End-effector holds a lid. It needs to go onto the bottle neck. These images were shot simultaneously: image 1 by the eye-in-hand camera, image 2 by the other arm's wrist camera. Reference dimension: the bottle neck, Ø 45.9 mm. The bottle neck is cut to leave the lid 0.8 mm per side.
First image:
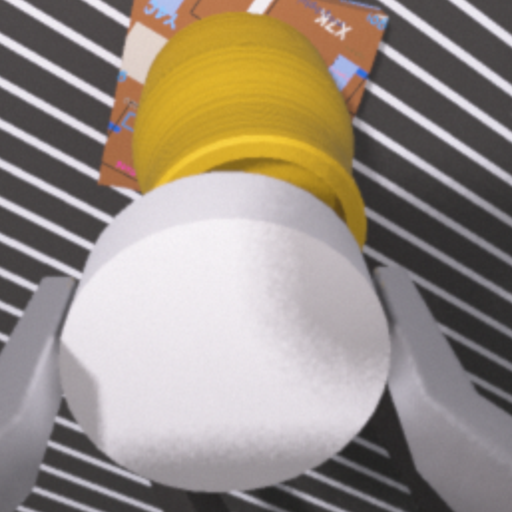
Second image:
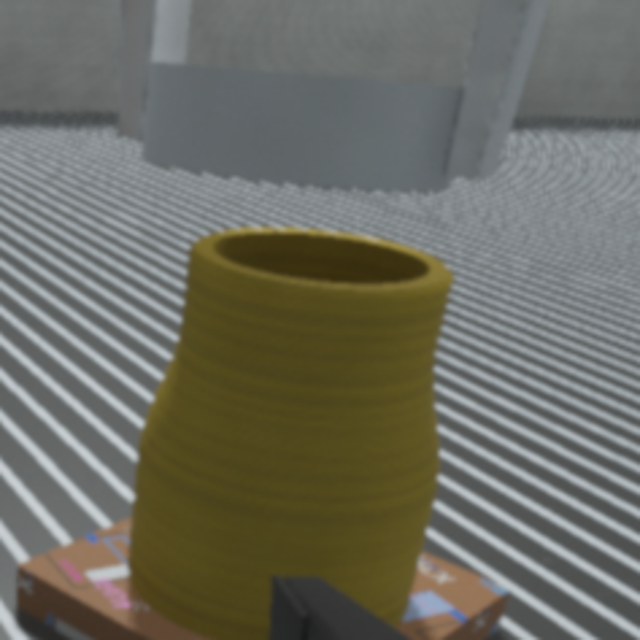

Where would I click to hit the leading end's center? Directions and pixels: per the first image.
[226, 301]
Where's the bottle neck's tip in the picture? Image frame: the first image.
[254, 239]
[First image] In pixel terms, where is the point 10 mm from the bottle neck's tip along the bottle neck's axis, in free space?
[259, 274]
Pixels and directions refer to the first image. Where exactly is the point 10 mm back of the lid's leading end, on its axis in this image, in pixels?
[226, 342]
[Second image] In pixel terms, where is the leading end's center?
[293, 172]
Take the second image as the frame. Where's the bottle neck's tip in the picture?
[320, 255]
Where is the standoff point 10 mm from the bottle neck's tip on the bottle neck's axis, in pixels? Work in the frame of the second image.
[330, 195]
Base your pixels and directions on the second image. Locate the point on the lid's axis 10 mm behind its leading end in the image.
[303, 107]
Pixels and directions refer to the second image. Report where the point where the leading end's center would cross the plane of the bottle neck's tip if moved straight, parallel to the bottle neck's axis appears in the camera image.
[281, 252]
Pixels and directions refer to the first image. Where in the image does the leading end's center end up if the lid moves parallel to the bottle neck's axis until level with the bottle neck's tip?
[224, 252]
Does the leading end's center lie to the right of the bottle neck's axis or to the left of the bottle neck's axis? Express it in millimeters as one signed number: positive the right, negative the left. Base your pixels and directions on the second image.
-6.7
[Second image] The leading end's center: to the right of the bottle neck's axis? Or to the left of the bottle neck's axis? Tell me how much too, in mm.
6.7 mm left
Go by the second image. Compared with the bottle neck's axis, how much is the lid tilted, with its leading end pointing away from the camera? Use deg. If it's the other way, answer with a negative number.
-4
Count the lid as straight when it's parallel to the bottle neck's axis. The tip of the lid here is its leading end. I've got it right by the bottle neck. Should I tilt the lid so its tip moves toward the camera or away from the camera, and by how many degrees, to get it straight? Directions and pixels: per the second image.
Tip away from the camera, 4°
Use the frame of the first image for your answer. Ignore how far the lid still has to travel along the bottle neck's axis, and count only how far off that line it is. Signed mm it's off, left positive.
6.3 mm
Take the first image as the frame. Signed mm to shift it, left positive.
-6.3 mm
